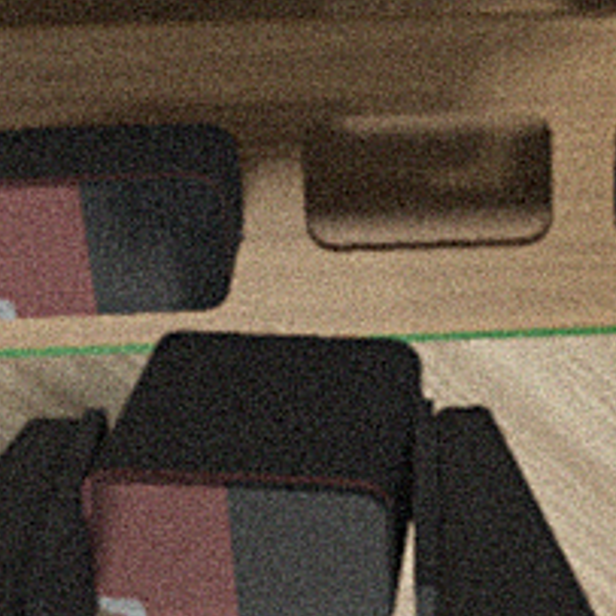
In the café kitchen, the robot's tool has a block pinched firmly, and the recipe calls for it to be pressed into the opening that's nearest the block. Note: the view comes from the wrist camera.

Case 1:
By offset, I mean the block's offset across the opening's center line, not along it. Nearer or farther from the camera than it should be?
farther
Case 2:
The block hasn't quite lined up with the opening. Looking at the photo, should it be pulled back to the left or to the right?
It should be pulled back to the right.
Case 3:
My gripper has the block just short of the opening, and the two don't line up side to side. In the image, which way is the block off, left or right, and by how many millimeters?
Left, 12.4 mm
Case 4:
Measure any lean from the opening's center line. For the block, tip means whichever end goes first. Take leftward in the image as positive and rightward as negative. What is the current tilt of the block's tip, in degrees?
-7°
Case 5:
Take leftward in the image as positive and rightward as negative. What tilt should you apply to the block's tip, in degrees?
7°
